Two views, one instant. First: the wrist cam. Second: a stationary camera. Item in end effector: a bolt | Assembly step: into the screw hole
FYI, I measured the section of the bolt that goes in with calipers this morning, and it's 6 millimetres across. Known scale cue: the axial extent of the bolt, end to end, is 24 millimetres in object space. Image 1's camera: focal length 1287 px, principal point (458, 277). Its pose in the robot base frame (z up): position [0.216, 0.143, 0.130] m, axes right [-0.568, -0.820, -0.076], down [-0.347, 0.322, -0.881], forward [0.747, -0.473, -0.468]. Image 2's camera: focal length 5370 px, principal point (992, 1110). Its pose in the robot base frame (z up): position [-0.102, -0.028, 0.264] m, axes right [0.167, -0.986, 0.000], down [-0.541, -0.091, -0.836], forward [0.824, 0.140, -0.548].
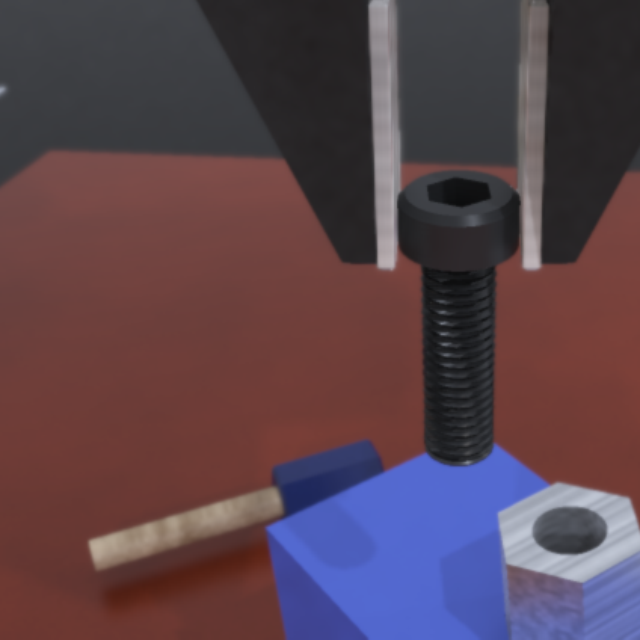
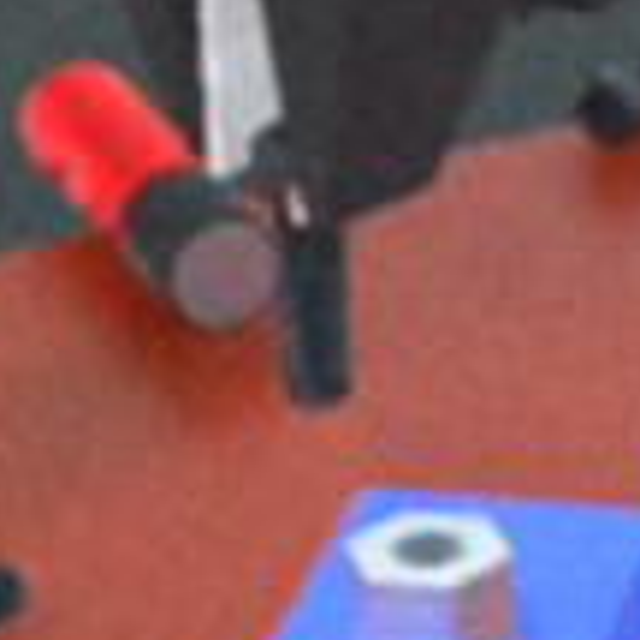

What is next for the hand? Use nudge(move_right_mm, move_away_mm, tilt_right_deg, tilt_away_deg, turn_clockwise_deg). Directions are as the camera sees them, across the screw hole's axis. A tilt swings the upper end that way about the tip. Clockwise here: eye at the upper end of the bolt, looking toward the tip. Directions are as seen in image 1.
nudge(9.1, 3.5, -4, 1, 0)

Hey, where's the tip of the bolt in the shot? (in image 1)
(458, 446)

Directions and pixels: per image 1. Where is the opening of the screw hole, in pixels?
(569, 529)

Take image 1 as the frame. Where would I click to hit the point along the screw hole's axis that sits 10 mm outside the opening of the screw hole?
(565, 439)

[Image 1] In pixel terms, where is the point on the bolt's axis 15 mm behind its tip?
(458, 291)

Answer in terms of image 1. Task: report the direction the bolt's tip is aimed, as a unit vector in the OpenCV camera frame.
[0.00, 0.87, 0.49]

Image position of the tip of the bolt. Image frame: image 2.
(316, 393)

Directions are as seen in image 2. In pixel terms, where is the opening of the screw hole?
(428, 548)

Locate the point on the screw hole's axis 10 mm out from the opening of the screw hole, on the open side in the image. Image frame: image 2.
(421, 440)

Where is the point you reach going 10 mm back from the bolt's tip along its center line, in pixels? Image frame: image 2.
(311, 287)

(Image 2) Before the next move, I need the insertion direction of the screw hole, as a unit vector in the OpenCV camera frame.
[0.00, 0.84, 0.55]

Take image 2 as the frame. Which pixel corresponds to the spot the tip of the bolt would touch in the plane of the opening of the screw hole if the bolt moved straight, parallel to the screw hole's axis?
(326, 527)

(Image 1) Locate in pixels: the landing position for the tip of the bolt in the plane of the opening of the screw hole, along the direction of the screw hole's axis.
(469, 561)
